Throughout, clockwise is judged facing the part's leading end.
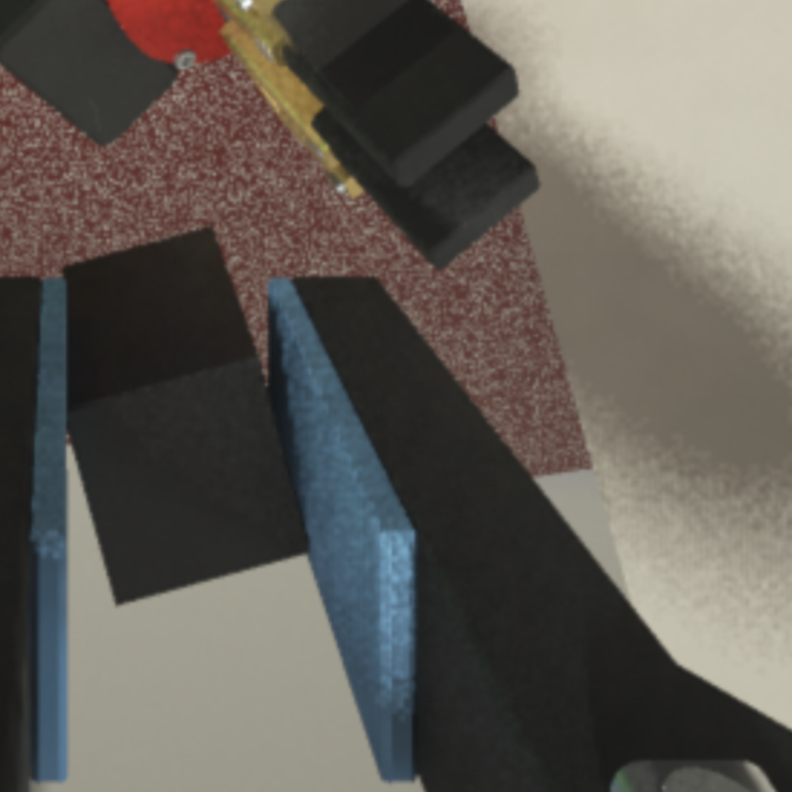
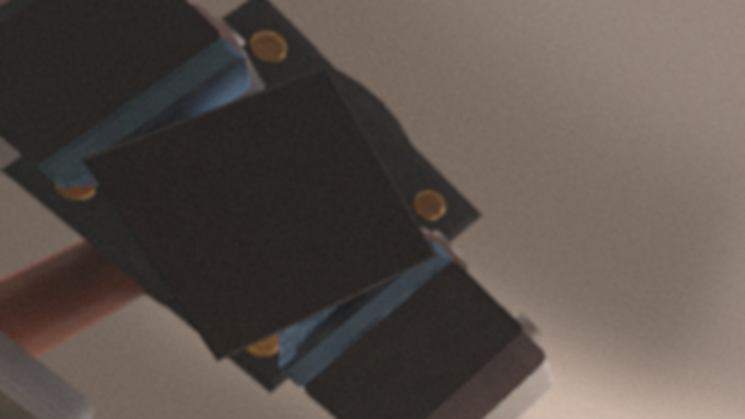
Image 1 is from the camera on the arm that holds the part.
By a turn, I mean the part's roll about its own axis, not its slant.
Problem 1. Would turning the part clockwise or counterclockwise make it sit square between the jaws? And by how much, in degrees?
counterclockwise, 15°
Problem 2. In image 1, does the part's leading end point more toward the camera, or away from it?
away
